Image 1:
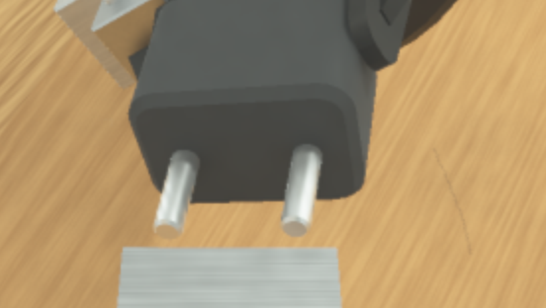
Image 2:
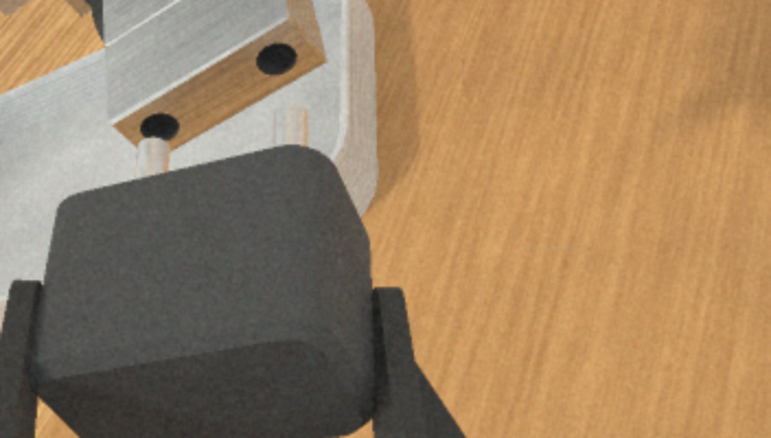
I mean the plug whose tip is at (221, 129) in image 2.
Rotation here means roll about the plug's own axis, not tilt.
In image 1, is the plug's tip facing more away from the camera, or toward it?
Toward
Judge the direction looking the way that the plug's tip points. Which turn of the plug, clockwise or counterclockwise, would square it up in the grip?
Clockwise
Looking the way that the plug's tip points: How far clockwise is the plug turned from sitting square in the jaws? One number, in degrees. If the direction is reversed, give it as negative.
-23.2
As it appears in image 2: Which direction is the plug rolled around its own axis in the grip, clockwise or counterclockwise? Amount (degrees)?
23.2° counterclockwise
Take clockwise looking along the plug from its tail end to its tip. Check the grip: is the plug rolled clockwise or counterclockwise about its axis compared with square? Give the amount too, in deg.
23.2° counterclockwise
